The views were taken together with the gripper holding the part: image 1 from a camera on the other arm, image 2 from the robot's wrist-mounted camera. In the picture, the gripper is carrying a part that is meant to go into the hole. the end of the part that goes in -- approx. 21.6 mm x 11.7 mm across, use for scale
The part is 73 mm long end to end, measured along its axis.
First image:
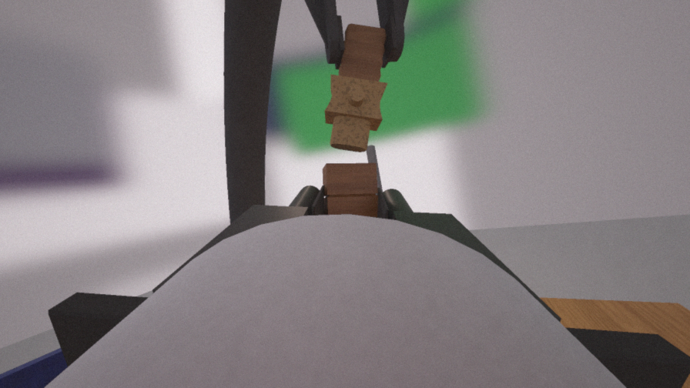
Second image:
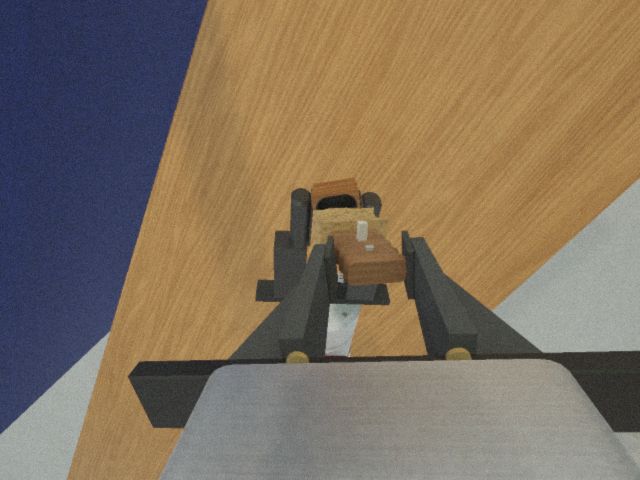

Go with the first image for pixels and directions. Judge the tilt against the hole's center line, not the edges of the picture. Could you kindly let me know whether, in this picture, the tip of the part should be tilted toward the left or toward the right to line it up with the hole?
The tip should be tilted toward the right.
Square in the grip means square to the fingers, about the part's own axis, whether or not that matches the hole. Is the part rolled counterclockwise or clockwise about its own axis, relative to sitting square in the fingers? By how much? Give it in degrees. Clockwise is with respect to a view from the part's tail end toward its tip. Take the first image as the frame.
6.7° clockwise
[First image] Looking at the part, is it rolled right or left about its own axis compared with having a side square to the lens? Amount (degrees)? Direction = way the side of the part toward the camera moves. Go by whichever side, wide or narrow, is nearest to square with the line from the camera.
1.2° right
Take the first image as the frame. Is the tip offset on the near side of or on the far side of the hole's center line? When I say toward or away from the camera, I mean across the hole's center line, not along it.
Near side
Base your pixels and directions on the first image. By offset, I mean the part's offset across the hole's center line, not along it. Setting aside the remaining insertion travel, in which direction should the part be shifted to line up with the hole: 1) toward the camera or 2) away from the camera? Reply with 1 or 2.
2
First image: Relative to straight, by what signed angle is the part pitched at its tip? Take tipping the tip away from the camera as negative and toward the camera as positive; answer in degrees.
+2.6°
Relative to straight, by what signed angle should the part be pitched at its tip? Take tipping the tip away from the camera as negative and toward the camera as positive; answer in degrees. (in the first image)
-2.6°
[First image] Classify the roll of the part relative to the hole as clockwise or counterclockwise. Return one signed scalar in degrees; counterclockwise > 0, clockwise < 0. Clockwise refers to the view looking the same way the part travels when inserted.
-9.1
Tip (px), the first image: (348, 148)
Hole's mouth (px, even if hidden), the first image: (348, 165)
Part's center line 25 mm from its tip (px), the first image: (354, 106)
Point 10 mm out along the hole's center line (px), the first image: (347, 149)
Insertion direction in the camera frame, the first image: [0.04, 1.00, -0.07]
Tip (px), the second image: (337, 217)
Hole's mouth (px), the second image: (336, 207)
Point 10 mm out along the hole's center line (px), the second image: (336, 212)
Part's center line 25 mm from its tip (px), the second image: (347, 231)
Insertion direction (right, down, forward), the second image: [0.03, -0.41, 0.91]
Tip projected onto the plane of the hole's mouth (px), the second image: (337, 212)
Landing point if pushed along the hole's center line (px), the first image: (348, 165)
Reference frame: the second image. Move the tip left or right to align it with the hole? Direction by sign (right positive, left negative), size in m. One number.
-0.0001
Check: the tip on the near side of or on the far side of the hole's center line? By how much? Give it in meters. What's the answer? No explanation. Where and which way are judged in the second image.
0.0028 m to the far side
